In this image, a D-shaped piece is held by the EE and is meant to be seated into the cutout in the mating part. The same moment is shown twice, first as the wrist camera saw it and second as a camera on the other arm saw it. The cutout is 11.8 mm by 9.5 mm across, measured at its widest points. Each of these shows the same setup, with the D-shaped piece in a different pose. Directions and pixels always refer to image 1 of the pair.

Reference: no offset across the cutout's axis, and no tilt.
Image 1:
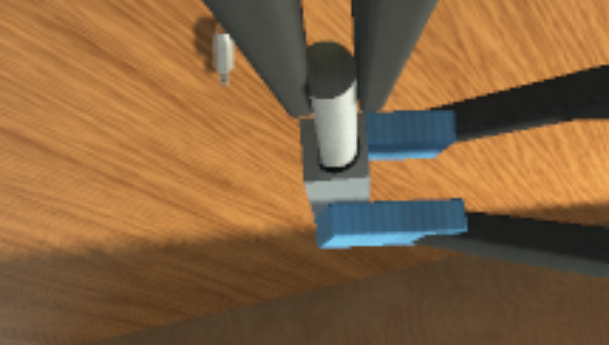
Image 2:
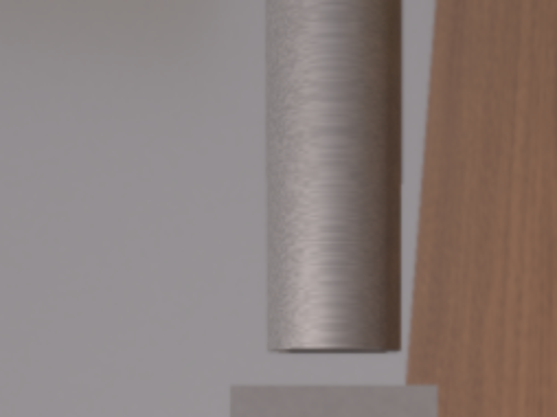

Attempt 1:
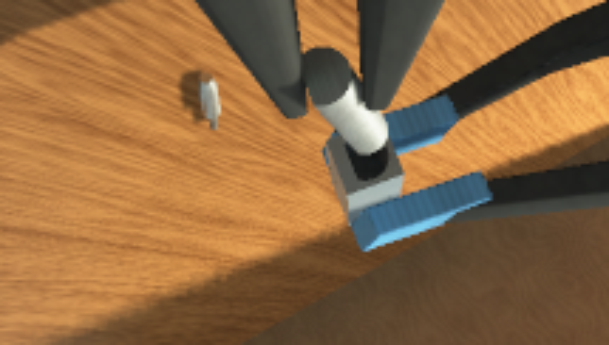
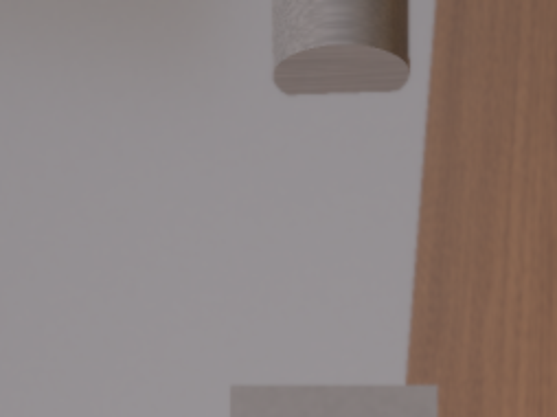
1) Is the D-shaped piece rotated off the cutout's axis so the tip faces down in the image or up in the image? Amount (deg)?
up, 4 deg
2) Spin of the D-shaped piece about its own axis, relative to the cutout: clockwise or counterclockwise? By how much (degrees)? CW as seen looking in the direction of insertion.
clockwise, 2 deg
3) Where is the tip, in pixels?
[364, 131]
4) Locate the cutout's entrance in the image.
[364, 156]
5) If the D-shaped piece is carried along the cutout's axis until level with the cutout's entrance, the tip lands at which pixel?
[363, 154]
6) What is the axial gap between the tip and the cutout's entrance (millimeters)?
23.2 mm

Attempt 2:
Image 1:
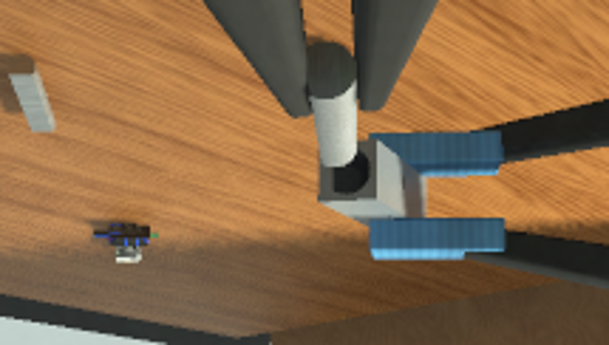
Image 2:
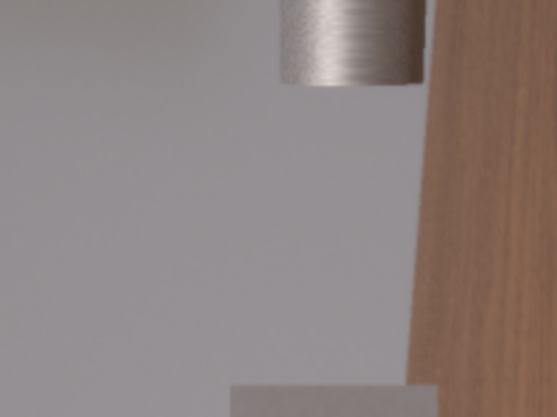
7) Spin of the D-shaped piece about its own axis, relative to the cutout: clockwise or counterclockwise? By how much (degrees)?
counterclockwise, 4 deg
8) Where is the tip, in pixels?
[334, 144]
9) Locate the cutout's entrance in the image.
[346, 170]
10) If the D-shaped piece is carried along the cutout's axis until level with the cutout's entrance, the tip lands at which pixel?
[362, 164]
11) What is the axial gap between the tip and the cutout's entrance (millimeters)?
21.6 mm
